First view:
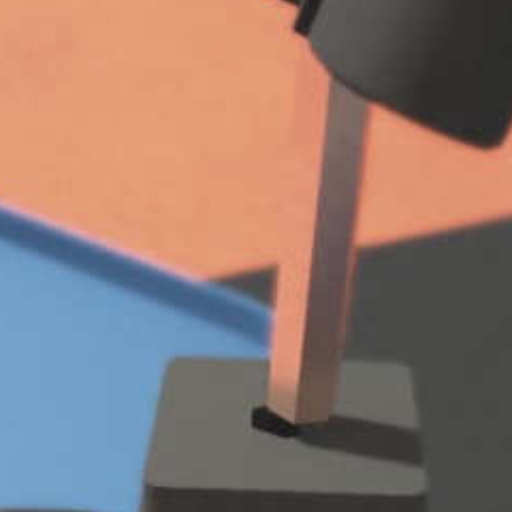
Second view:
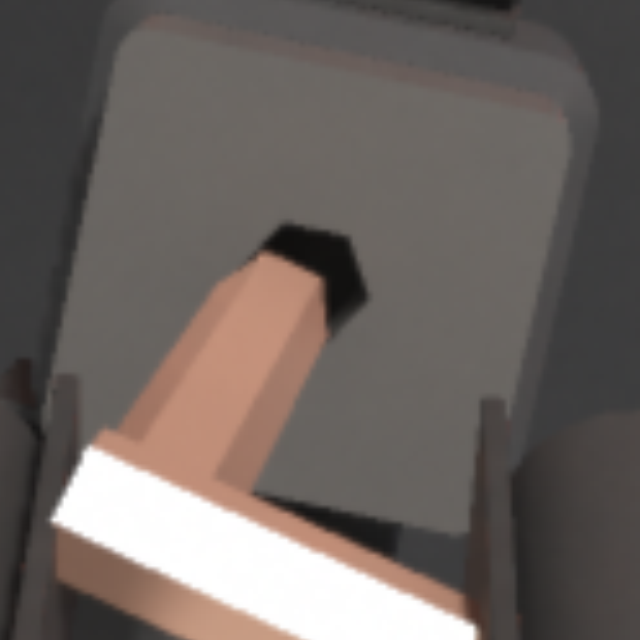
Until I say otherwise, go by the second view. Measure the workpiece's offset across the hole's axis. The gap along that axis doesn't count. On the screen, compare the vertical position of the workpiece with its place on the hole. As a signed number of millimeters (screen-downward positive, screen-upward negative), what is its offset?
+0.8 mm

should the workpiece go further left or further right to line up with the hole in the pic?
further right

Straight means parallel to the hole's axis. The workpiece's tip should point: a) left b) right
a

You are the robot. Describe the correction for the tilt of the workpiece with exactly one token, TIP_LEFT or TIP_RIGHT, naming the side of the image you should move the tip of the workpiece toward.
TIP_LEFT

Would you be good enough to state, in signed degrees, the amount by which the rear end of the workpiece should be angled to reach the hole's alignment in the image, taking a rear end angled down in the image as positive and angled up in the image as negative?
-2.2°

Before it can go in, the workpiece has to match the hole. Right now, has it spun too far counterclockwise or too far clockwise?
clockwise

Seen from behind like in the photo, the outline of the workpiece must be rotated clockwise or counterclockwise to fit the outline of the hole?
counterclockwise

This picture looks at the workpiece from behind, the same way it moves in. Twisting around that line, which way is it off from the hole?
Clockwise.
